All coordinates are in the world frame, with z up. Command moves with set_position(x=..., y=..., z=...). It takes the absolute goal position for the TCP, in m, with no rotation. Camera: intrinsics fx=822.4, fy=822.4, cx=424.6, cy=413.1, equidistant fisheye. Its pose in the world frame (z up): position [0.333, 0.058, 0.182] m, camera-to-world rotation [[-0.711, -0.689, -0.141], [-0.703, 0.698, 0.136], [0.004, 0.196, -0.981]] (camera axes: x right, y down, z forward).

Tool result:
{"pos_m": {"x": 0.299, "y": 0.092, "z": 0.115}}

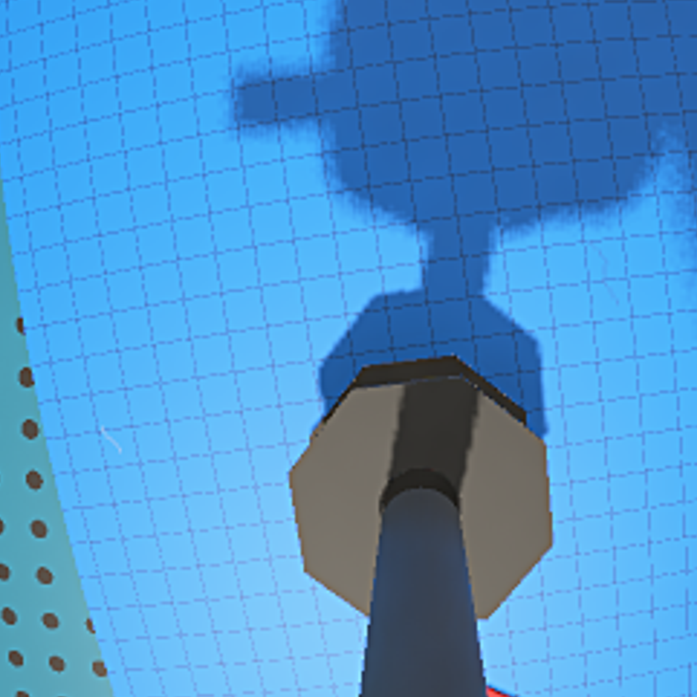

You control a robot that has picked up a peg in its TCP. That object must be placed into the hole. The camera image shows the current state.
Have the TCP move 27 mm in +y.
set_position(x=0.299, y=0.119, z=0.115)
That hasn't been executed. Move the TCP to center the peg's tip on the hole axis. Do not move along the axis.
set_position(x=0.299, y=0.092, z=0.115)
